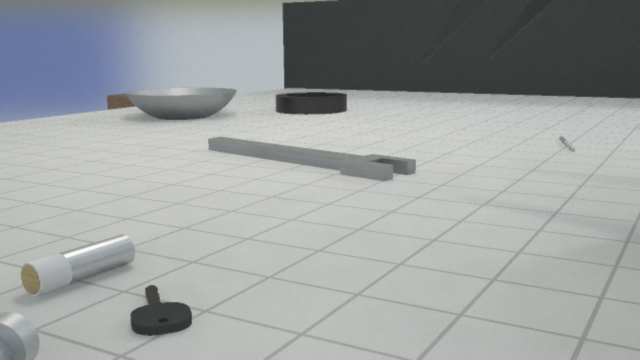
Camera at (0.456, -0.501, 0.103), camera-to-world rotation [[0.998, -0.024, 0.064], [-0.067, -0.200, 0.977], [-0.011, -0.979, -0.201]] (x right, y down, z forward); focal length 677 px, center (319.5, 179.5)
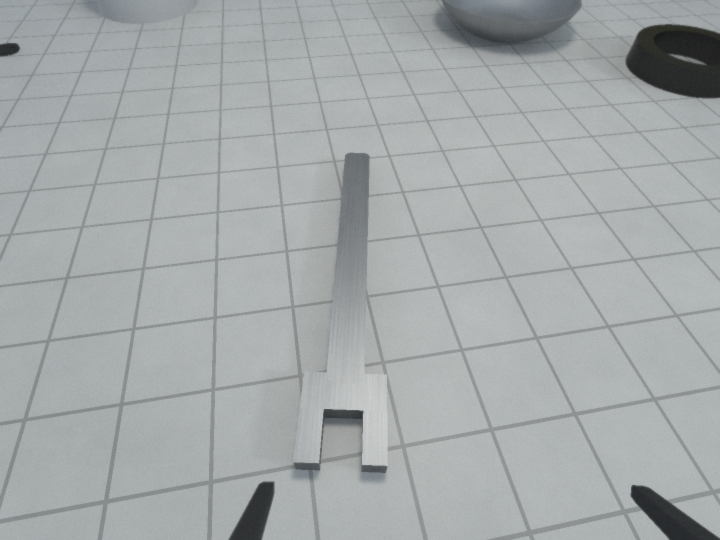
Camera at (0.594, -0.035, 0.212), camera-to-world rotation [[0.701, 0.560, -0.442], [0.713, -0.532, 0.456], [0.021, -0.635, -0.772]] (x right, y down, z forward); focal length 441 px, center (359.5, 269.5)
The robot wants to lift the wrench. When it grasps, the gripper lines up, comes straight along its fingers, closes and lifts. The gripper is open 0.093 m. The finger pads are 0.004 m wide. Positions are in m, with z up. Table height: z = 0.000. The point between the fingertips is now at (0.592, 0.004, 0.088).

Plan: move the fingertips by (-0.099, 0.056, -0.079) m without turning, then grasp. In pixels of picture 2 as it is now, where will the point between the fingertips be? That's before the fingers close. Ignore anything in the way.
(347, 308)

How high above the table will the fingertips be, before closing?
0.009 m

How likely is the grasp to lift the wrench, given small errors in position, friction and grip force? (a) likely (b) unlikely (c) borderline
a

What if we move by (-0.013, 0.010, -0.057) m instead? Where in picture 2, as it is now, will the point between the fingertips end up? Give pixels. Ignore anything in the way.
(415, 480)

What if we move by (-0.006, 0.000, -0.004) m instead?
(432, 475)

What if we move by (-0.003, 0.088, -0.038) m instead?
(560, 347)
